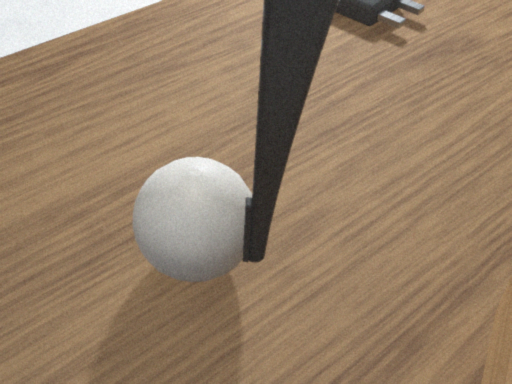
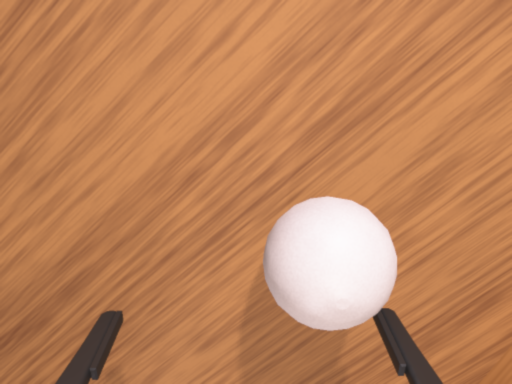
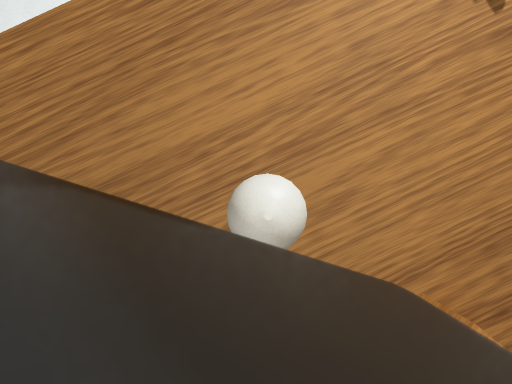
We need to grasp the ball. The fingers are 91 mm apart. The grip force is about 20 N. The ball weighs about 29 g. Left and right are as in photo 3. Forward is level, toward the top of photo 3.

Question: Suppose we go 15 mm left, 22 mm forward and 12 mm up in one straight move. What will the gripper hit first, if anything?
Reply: The ball
